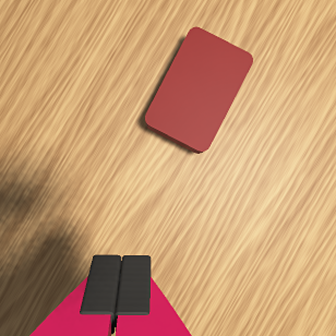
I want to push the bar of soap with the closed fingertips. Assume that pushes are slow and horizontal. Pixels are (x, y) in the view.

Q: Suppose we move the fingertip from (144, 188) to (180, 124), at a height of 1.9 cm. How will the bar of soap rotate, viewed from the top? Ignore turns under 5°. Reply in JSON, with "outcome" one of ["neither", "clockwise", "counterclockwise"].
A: {"outcome": "neither"}

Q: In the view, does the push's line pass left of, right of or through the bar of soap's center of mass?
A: Through it

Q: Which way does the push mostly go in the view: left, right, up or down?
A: up
